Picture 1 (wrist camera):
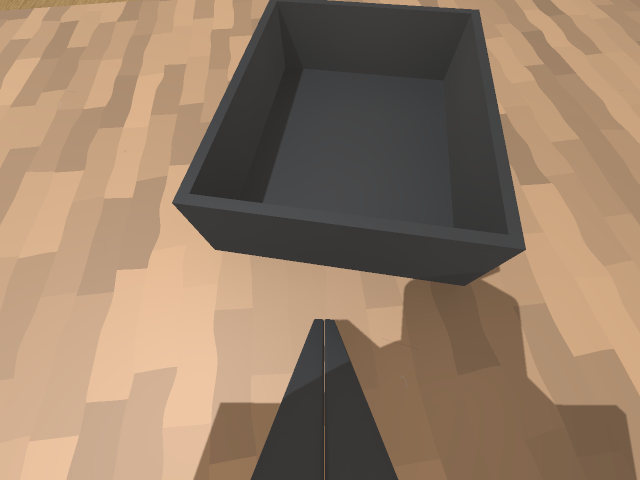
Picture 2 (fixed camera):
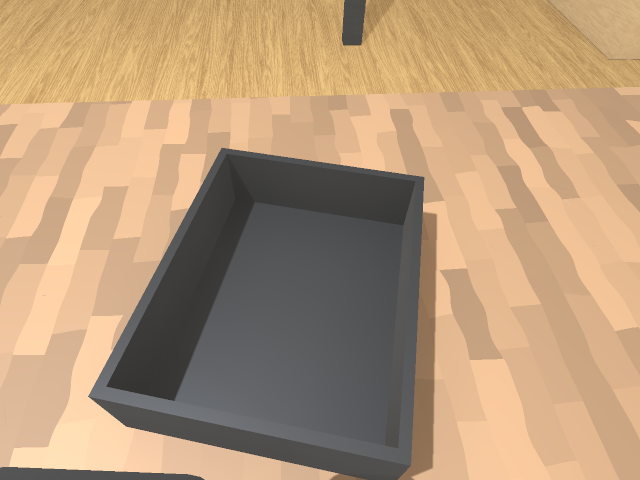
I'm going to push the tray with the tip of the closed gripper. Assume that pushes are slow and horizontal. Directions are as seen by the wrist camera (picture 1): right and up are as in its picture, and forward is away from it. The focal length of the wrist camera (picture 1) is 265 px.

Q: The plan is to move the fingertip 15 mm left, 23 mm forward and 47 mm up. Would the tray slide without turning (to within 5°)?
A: No.

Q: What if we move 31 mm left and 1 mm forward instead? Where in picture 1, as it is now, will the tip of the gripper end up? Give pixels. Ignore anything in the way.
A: (231, 336)

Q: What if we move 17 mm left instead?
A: (271, 337)

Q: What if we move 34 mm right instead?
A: (428, 337)

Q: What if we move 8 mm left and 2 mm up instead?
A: (300, 329)
